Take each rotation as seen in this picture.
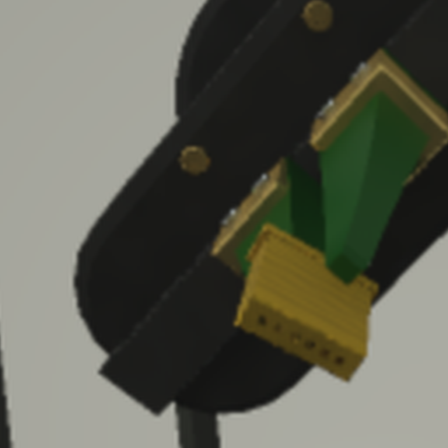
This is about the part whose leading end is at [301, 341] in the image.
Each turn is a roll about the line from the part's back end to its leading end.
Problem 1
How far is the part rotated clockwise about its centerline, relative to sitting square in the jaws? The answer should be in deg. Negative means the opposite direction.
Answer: -12
